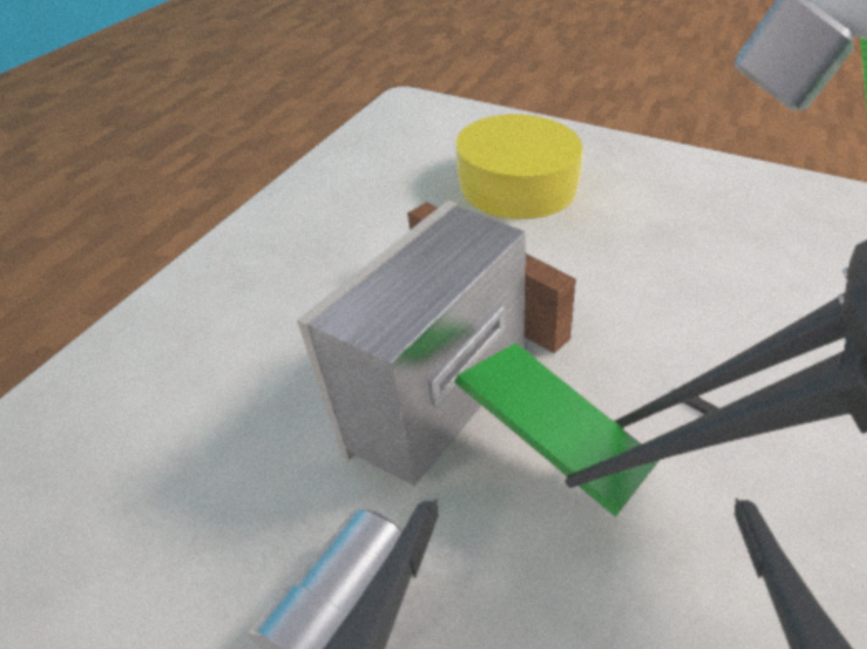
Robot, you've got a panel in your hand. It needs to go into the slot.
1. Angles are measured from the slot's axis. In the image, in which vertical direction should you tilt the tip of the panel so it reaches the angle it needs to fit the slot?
Down
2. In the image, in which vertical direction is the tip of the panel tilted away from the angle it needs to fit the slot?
Up
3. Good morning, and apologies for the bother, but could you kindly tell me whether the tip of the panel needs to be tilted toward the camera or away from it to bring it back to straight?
Away
